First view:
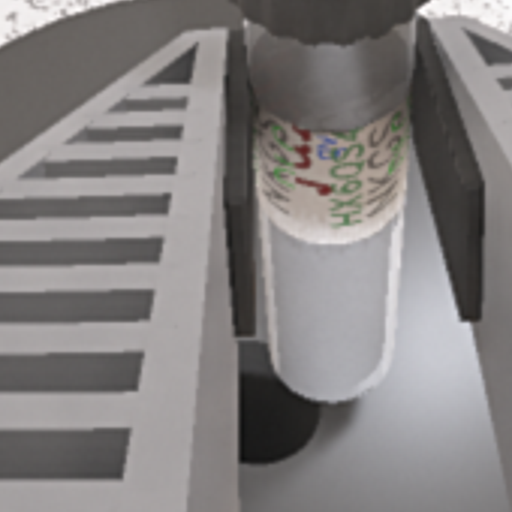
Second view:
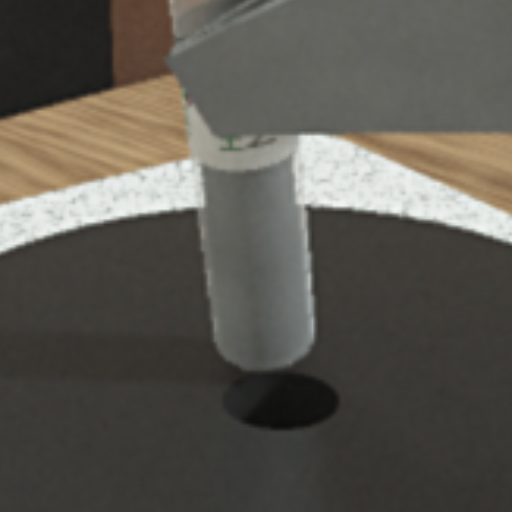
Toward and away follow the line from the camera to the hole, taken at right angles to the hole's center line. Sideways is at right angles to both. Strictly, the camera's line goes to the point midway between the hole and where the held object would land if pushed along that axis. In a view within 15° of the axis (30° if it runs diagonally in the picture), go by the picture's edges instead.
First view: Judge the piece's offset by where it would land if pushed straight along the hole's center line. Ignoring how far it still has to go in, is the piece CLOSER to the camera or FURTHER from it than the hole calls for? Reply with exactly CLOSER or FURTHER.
FURTHER
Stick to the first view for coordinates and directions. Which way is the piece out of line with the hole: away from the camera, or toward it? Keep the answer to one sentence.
It is out of line away from the camera.
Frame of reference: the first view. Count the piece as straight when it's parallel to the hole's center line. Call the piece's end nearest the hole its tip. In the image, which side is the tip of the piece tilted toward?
Right
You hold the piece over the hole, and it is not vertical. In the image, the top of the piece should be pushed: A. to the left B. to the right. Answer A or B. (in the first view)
B
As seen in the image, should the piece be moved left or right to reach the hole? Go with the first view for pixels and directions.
Left
